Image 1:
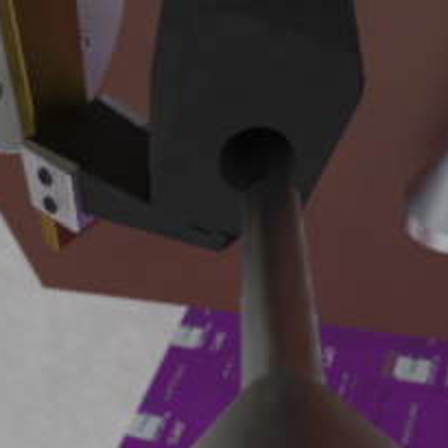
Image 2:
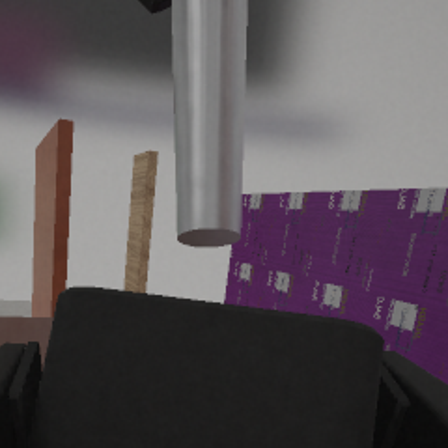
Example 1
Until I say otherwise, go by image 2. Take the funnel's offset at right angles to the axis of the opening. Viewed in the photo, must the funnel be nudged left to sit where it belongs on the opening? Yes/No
No

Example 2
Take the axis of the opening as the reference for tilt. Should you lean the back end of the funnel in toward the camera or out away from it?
away

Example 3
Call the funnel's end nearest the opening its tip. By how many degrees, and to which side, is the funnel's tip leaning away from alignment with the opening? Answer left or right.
9.0 degrees, right
